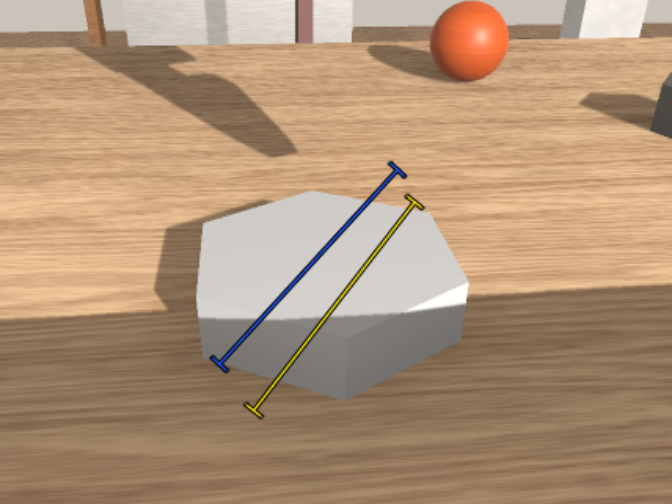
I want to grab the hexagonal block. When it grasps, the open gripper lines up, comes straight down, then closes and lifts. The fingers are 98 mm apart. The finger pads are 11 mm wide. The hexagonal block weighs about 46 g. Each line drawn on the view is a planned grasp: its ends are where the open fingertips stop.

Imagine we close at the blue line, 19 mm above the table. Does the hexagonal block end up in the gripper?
No
